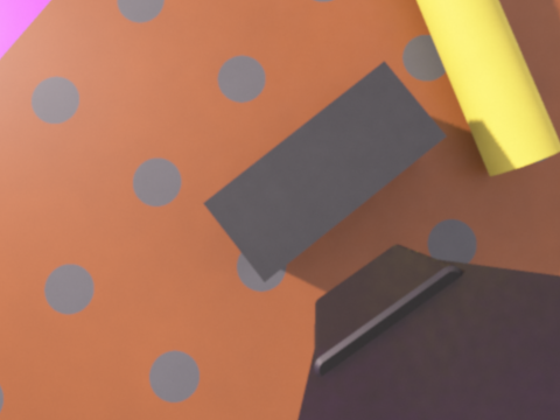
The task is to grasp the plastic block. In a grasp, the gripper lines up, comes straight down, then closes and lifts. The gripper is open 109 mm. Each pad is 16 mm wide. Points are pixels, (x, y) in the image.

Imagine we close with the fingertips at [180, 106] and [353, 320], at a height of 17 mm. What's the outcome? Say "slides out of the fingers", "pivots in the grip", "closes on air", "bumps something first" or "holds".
holds
